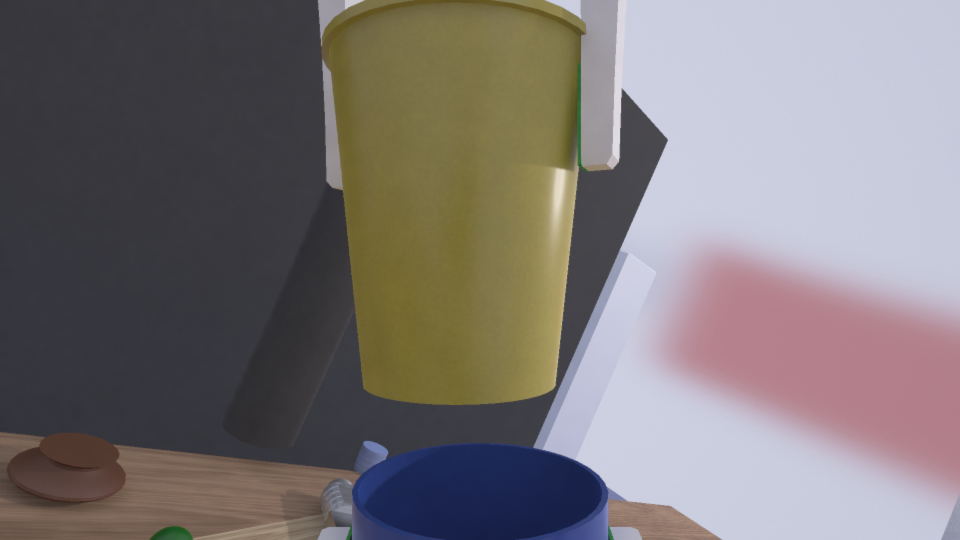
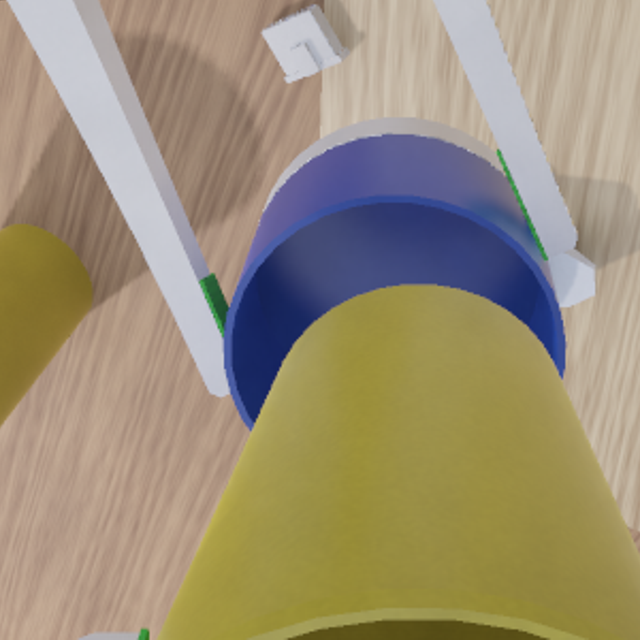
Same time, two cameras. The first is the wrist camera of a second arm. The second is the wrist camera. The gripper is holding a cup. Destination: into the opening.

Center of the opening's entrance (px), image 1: (480, 482)
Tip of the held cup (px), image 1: (459, 381)
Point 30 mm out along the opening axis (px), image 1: (480, 346)
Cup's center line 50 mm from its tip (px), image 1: (460, 156)
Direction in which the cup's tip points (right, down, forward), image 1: [0.00, 1.00, -0.01]
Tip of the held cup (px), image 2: (418, 419)
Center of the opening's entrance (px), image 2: (394, 355)
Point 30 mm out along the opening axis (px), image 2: (389, 467)
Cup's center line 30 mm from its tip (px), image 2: (417, 564)
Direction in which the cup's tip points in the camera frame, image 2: [-0.01, -0.26, 0.97]
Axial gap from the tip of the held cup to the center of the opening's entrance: 22 mm
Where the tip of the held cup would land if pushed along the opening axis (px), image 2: (418, 341)
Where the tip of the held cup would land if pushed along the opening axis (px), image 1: (459, 483)
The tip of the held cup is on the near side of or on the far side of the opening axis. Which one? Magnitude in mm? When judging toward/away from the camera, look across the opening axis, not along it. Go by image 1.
Near side, 1 mm
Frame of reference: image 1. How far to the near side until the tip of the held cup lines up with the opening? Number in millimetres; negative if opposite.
-1
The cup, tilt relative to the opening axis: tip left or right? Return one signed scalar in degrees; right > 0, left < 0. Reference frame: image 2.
0
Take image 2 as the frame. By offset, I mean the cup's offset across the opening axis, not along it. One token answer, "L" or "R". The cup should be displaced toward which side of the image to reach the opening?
L
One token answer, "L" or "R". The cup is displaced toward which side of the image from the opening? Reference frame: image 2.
R
